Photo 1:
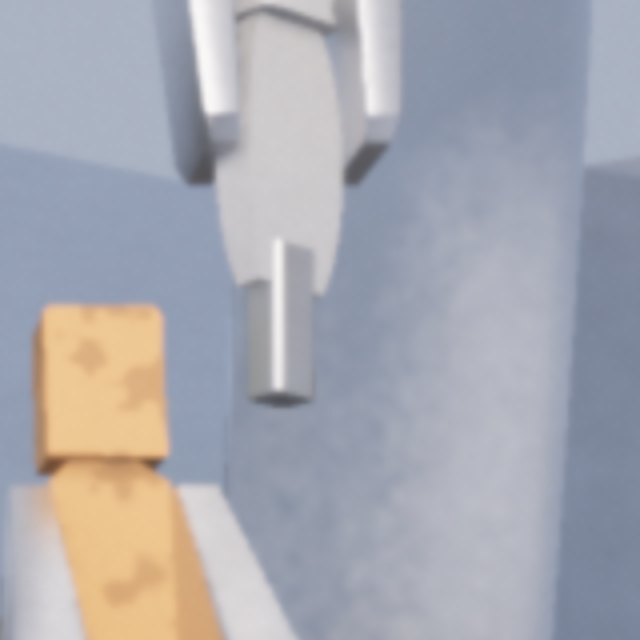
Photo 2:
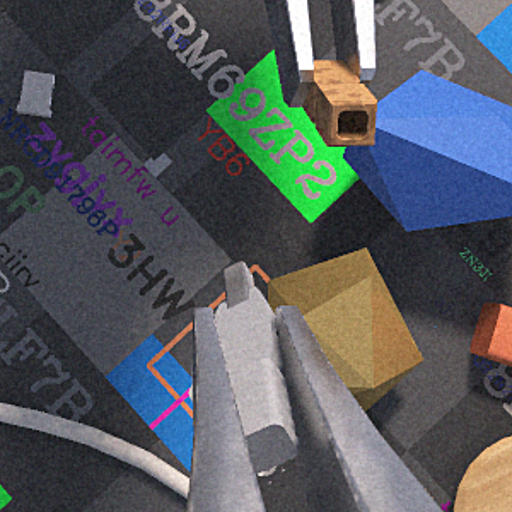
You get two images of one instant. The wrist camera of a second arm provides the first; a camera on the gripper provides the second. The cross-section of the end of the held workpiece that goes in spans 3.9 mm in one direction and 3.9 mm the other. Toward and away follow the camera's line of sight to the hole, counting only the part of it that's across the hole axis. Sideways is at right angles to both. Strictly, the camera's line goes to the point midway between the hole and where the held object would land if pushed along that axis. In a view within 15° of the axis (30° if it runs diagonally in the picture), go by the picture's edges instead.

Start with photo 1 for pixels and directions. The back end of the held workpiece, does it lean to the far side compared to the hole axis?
Yes
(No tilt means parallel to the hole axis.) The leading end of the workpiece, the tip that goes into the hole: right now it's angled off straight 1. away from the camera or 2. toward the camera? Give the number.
2
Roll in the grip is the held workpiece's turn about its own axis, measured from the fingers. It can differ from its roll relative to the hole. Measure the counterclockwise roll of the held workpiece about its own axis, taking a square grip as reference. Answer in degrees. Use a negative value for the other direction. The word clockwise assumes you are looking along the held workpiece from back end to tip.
30
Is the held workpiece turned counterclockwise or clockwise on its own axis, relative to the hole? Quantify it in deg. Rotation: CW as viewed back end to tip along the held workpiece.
30° counterclockwise
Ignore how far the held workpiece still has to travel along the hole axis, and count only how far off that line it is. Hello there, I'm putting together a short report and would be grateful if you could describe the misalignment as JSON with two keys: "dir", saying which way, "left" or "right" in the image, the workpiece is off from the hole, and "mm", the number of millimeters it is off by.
{"dir": "right", "mm": 12}
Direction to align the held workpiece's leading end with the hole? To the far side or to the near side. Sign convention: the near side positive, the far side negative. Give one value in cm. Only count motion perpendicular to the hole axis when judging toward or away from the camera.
2.7
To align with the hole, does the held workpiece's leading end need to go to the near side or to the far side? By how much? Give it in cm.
2.7 cm to the near side
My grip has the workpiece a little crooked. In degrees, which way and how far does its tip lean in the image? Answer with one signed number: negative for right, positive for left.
3°
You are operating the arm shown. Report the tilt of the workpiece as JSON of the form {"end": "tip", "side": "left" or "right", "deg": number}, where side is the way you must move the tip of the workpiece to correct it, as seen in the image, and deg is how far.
{"end": "tip", "side": "right", "deg": 3}
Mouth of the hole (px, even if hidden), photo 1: [94, 318]
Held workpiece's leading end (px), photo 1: [280, 400]
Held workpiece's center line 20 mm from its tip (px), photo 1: [279, 139]
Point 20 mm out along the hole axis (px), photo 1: [82, 19]
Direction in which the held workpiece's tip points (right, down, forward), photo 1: [-0.07, 0.92, -0.39]
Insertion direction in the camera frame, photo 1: [0.00, 0.94, -0.35]
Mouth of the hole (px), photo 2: [352, 124]
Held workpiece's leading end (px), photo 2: [237, 274]
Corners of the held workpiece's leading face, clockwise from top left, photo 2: [220, 270], [242, 259], [254, 278], [232, 288]
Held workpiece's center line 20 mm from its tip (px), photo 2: [248, 345]
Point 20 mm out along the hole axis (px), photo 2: [389, 175]
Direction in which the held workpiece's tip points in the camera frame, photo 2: [0.04, -0.40, 0.92]
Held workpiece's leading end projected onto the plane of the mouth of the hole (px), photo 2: [237, 273]
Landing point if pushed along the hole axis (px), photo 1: [281, 404]
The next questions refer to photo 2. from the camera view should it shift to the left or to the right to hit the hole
to the right
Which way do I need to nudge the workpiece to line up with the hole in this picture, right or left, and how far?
Right, 26 mm
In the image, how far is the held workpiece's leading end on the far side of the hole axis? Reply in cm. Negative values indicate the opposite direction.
1.5
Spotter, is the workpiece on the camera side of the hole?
No
